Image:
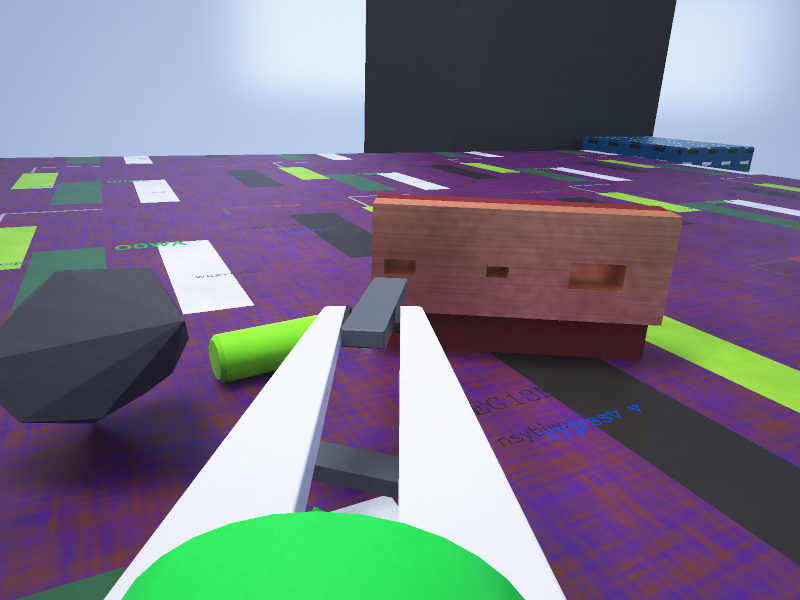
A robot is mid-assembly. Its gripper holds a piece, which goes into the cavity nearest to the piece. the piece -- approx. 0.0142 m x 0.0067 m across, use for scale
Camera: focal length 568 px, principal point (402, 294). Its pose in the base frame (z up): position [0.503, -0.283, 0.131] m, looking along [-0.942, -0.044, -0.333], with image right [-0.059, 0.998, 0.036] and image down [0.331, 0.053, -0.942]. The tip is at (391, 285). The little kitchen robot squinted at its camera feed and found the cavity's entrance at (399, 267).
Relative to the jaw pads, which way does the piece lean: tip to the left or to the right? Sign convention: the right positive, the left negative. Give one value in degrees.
7
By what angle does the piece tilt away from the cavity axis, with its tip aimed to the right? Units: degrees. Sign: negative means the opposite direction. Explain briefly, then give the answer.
Tip at (391, 285)
50 mm back along its center line: (370, 324)
If it were straight, that would be at (379, 330)
The difference has a component of 10.4 px to the left
At about 2.91 px/mm, that's 10.4 / 2.91 = 3.6 mm
Its rear end leans asin(3.6 / 50) = 4° that way, so its tip points to the right
Answer: 4
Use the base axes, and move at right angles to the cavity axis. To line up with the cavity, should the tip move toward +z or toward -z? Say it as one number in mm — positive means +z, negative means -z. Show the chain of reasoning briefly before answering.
Move to the right ≈ 2.0 mm, along [0.00, 0.98, -0.19]
Move further from the camera ≈ 3.3 mm, along [0.00, -0.19, -0.98]
z: 2.0 × -0.19 + 3.3 × -0.98 = -3.6 mm
Answer: -3.6
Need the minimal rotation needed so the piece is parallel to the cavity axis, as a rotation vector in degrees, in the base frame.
[0, 3, 4]
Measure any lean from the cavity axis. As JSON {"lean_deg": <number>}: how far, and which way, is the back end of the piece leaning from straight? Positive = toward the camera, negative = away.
{"lean_deg": 2}
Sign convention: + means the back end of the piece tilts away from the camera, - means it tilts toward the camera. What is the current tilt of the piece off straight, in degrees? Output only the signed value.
-2
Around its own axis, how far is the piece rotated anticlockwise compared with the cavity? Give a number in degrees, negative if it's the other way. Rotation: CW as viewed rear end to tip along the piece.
2
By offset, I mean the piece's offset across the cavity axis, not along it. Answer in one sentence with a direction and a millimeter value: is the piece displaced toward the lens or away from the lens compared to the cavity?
It is displaced 3.3 mm toward the lens.
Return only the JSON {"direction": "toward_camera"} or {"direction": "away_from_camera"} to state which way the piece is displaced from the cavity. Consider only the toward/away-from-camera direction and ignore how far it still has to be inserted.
{"direction": "toward_camera"}
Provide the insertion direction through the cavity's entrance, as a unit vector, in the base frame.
[-1.00, 0.00, 0.00]
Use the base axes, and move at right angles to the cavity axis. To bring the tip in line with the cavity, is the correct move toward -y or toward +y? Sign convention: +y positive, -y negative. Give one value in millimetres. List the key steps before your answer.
Move to the right ≈ 2.0 mm, along [0.00, 0.98, -0.19]
Move further from the camera ≈ 3.3 mm, along [0.00, -0.19, -0.98]
y: 2.0 × 0.98 + 3.3 × -0.19 = 1.3 mm
Answer: 1.3
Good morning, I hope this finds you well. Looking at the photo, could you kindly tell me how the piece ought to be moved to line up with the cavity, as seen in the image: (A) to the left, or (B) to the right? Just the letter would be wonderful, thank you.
B
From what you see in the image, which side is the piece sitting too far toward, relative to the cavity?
The left
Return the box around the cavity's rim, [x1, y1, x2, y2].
[383, 258, 415, 275]
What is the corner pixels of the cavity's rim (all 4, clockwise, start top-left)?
(384, 258), (415, 260), (415, 275), (383, 274)
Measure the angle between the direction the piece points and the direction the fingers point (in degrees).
9
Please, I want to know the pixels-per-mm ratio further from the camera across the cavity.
1.9
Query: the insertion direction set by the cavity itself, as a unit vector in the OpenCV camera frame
[0.06, -0.33, 0.94]
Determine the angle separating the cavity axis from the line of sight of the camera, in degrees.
17
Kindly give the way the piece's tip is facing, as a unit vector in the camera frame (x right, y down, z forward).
[0.12, -0.28, 0.95]
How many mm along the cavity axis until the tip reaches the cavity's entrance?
39.0 mm
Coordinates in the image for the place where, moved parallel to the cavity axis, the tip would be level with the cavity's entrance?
(397, 260)
